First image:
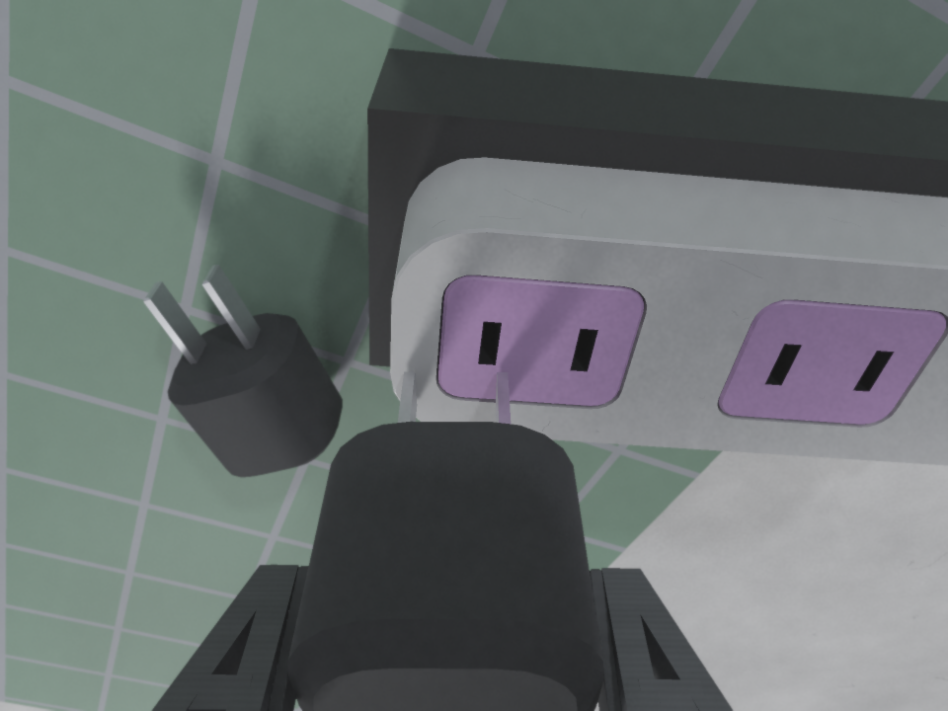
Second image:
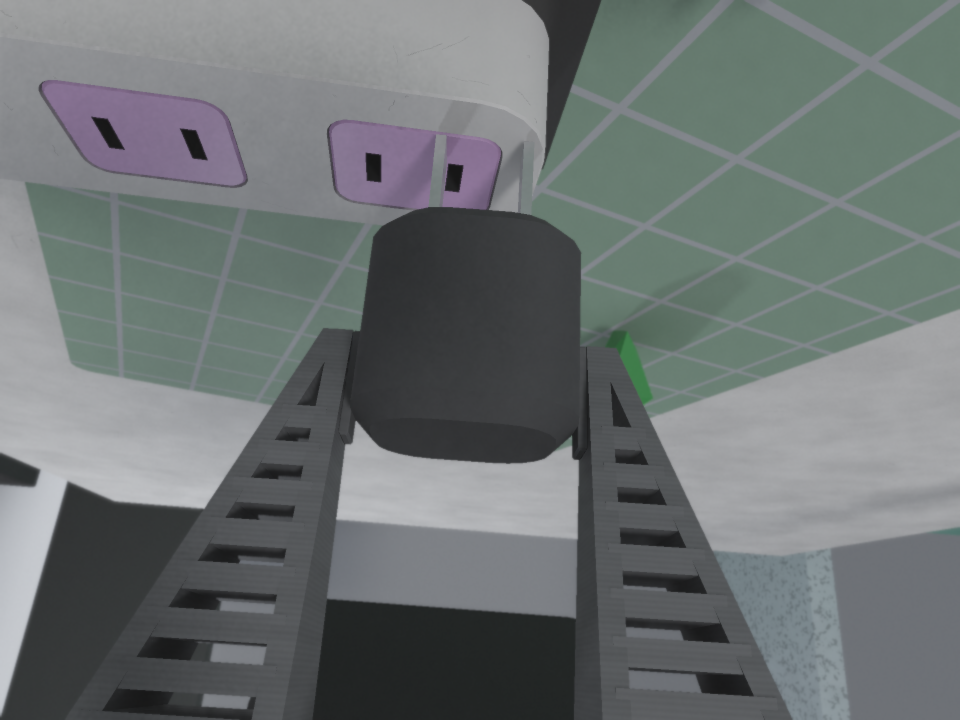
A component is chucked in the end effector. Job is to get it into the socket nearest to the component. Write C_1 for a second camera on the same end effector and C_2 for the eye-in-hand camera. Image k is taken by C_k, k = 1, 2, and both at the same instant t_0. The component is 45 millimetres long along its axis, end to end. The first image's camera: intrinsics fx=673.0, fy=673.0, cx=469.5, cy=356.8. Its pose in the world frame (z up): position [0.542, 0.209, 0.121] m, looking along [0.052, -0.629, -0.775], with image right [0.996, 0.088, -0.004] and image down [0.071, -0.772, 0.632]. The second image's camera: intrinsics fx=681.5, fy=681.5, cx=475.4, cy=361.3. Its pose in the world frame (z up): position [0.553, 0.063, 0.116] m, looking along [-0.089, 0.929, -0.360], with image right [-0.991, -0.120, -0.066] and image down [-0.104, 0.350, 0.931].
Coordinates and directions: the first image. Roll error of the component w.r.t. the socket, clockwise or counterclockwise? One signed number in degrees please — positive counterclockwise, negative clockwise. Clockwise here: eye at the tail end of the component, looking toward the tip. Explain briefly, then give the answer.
Across its tip, its midline runs from (405, 387) to (506, 387)
Matched to the socket, that would run from (405, 383) to (506, 390)
So it's rolled about 5° counterclockwise
Answer: 5

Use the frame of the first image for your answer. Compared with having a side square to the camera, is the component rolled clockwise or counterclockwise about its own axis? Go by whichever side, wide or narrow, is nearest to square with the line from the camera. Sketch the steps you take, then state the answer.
Across its tip, its midline runs from (405, 387) to (506, 387)
Square to the camera, that would run from (405, 385) to (506, 388)
So it's rolled about 2° counterclockwise
Answer: counterclockwise

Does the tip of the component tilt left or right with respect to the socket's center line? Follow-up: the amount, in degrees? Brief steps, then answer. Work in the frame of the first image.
Tip at (456, 387)
30 mm back along its center line: (450, 576)
If it were straight, that would be at (450, 576)
The difference has a component of 0.0 px left
At about 9.46 px/mm, that's 0.0 / 9.46 = 0.0 mm
Its tail end leans asin(0.0 / 30) = 0° that way
Answer: 0 deg

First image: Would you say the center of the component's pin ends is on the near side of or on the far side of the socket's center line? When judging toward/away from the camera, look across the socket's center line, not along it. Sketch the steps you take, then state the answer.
The first image: tip at (456, 387), socket at (536, 347)
The second image: tip at (484, 150), socket at (414, 173)
Let g be the gap along the axis, d the offset away from the first image's camera, and s the offset to the right in the first image
s ≈ -11.2 mm
In the first image it looks 4.2 mm out along the axis: 0.62 g + 0.78 d + 0.08 s = 4.2
In the second image it looks -4.8 mm out along the axis: 0.81 g - 0.58 d + 0.1 s = -4.8
Solving: g = 0.1 mm, d = 6.5 mm
Answer: far side
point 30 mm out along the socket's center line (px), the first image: (559, 535)
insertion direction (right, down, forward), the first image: [0.00, -0.63, 0.78]
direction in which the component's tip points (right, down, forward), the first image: [0.00, -0.63, 0.78]
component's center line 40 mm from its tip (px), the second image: (465, 407)
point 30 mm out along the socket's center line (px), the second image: (393, 348)
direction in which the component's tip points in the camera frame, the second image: [0.07, -0.93, 0.36]
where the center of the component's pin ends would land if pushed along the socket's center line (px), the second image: (484, 149)
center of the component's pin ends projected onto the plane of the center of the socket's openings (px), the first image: (456, 386)
